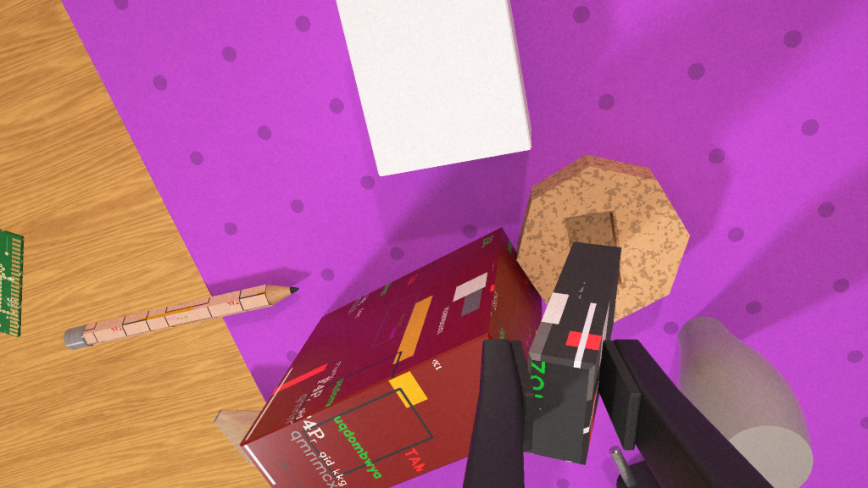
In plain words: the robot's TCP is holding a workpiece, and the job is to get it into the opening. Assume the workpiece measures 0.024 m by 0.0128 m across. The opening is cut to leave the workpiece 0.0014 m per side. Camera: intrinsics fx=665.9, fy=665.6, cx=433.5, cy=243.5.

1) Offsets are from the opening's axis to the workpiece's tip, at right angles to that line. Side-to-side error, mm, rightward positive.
-2.0 mm
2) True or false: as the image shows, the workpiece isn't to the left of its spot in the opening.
False
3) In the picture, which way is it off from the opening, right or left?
left
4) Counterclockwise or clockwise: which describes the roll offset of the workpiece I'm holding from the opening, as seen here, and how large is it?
Clockwise, 12°.
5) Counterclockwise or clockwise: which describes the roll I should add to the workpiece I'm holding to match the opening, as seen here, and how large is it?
Counterclockwise, 12°.
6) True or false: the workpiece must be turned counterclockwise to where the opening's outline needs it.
True
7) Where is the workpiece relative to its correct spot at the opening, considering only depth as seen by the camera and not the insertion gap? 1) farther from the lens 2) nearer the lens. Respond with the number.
2
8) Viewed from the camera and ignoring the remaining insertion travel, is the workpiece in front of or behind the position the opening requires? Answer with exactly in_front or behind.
in_front
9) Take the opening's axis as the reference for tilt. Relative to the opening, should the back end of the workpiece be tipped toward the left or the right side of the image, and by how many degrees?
Toward the right side, 11 degrees
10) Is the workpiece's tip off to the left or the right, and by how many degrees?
The right, 11°
